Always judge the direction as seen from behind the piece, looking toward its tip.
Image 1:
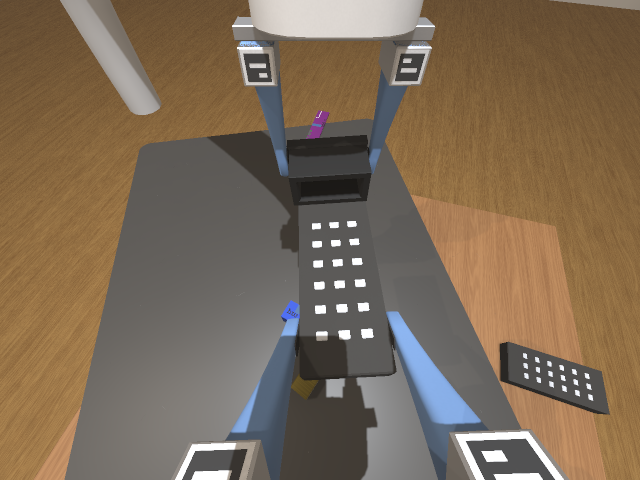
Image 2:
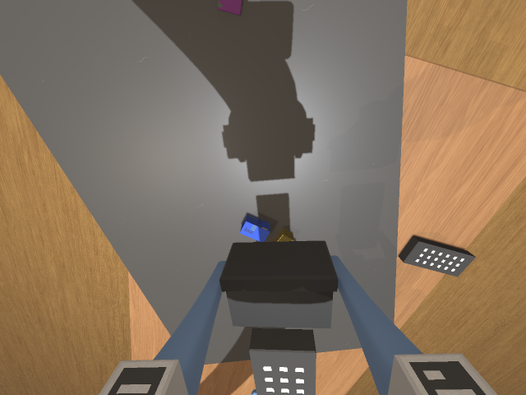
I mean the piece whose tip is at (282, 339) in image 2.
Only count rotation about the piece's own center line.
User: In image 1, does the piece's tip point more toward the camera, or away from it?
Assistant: Away

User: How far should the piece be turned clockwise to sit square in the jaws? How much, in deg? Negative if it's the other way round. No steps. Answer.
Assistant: -3
